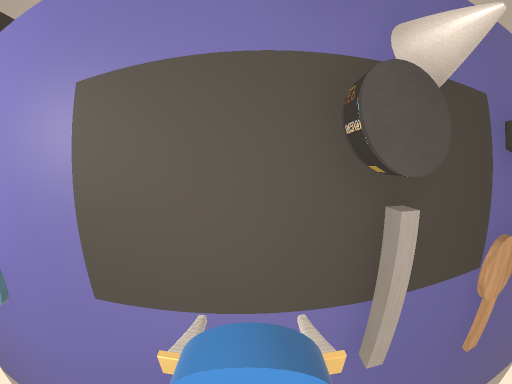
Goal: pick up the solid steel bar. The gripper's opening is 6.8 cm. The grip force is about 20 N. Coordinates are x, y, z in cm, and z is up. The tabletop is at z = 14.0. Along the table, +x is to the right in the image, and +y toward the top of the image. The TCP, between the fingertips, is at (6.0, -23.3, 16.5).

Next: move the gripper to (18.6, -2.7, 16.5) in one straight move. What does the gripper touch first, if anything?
The can

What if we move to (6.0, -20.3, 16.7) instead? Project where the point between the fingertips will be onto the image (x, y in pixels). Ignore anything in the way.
(251, 289)

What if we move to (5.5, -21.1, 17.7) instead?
(243, 306)
